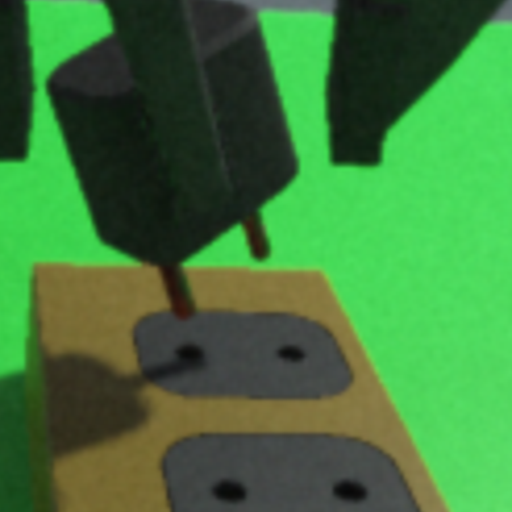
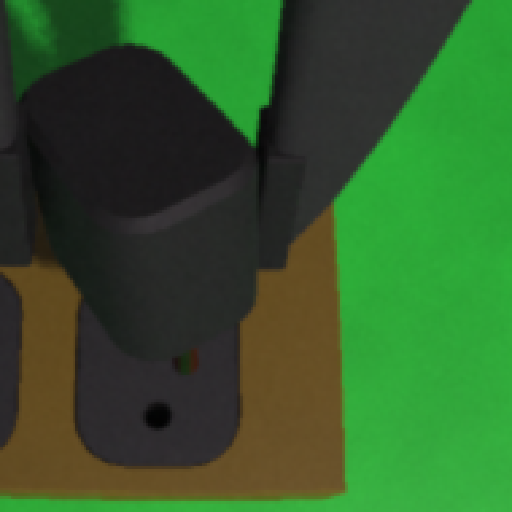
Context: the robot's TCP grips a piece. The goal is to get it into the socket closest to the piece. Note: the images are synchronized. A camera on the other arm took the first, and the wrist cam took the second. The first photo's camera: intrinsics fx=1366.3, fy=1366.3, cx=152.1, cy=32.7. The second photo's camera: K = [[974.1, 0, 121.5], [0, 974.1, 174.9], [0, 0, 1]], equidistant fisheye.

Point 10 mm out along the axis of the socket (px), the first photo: [246, 302]
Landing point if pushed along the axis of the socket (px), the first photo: [217, 351]
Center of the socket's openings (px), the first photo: [240, 352]

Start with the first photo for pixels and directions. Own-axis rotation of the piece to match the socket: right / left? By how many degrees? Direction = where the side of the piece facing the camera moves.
31 deg left

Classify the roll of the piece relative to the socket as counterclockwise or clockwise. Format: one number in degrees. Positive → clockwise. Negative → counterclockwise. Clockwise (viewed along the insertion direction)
-31

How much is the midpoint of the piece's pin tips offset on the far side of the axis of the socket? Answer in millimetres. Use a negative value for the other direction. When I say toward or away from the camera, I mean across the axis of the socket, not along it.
-1.0

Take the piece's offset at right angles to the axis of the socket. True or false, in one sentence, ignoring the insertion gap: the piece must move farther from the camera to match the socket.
True, it must move farther from the camera.
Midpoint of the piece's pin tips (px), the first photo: [225, 284]

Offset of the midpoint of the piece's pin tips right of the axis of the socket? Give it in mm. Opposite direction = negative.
-4.1

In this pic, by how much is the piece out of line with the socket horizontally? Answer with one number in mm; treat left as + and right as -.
+4.1 mm
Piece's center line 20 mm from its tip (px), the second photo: [148, 257]
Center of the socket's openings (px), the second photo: [157, 365]

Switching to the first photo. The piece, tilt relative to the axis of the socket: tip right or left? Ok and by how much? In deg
20 deg right

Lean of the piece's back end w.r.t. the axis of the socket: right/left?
Left

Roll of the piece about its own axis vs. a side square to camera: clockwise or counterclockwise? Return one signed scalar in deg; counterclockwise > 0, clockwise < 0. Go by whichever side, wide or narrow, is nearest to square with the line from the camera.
32

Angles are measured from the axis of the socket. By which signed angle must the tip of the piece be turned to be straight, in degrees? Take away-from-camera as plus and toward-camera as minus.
-10°

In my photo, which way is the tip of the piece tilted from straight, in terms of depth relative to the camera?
Away from the camera
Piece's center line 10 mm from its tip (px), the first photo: [210, 239]
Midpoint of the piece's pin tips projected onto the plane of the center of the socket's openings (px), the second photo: [157, 343]
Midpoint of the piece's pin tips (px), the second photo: [158, 327]
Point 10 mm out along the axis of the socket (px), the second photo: [158, 355]
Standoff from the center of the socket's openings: 13.5 mm

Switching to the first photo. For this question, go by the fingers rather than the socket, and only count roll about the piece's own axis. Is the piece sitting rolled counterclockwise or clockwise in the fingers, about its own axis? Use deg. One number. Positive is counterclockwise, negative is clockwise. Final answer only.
30

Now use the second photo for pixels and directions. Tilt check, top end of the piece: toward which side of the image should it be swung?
Right

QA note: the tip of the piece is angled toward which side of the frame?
Right
